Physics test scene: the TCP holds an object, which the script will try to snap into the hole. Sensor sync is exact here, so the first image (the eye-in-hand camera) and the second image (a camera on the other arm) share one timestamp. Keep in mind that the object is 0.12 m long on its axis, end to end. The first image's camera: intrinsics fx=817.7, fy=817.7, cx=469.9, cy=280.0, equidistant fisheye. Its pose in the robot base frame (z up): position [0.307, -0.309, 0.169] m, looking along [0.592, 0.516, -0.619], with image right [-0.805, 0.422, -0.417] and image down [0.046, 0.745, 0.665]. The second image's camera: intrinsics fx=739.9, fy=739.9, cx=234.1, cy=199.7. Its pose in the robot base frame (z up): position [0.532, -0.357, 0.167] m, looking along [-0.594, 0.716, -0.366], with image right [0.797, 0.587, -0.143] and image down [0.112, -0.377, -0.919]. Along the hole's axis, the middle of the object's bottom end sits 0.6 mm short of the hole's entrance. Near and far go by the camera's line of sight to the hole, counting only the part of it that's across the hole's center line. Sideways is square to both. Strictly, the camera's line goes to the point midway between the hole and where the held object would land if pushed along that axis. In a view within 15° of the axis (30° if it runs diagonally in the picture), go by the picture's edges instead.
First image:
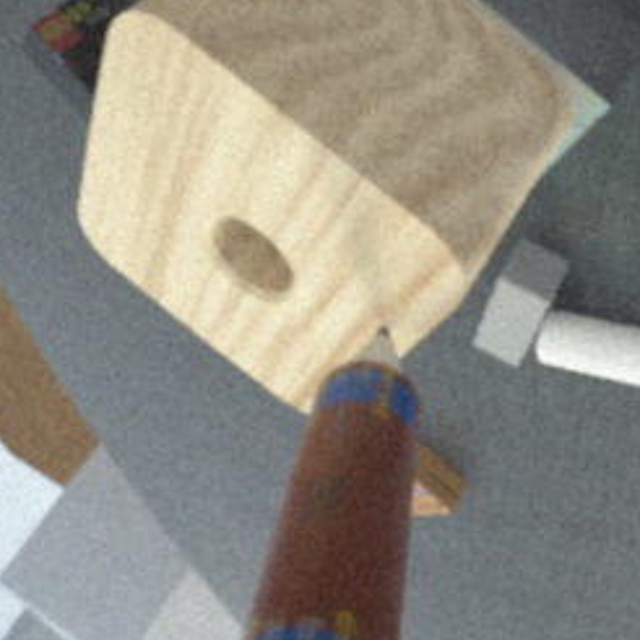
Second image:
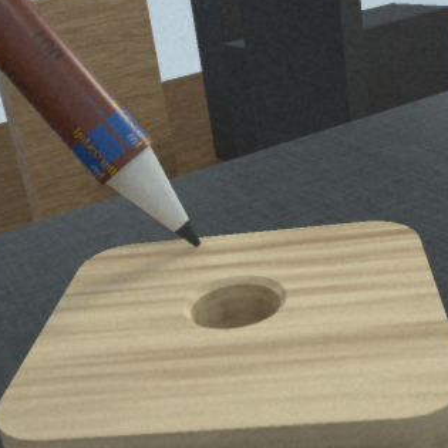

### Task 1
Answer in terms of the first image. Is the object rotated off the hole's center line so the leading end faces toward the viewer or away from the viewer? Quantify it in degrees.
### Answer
33° away

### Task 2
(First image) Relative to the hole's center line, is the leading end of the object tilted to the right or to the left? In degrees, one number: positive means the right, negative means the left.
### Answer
-7

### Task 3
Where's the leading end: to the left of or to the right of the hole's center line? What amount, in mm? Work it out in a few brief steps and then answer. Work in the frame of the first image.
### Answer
Leading end at (384, 329), hole at (247, 260)
Gap along the axis ≈ 0.6 mm
Pushed straight in, it lands at (385, 327)
Its miss has a component of 150.2 px to the right
Scale that way ≈ 5.13 px/mm
Offset = 150.2 / 5.13 = 29.3 mm
Final answer: 29.3 mm right

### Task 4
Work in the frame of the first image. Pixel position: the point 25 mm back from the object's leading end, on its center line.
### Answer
(369, 398)

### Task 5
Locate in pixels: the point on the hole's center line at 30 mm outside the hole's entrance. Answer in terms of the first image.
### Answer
(157, 368)

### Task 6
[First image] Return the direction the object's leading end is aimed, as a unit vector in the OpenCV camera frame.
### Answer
[0.00, -0.39, 0.92]

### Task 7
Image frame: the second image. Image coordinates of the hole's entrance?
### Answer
(234, 300)

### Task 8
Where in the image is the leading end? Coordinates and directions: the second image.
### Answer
(198, 245)

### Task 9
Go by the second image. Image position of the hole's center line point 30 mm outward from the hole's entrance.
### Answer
(213, 174)

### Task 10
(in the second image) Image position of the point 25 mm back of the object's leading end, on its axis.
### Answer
(135, 172)

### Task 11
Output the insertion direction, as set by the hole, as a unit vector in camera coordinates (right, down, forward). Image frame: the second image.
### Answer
[0.14, 0.92, 0.37]

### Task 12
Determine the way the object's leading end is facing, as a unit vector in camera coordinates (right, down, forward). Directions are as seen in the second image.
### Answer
[0.65, 0.75, 0.12]

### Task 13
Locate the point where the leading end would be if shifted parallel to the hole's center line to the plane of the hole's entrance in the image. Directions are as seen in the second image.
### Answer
(198, 247)

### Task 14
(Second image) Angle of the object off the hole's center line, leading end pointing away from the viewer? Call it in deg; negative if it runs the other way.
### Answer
-15
